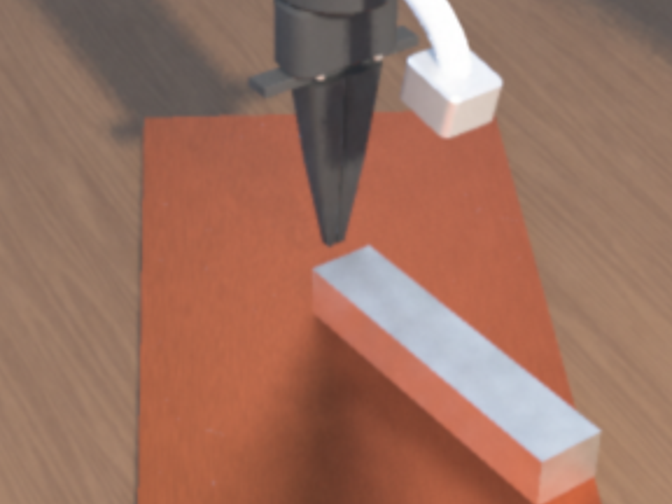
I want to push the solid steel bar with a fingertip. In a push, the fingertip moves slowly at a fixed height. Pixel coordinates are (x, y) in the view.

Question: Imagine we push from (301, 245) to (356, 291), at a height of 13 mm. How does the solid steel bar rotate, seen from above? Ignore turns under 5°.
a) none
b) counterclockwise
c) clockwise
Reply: a
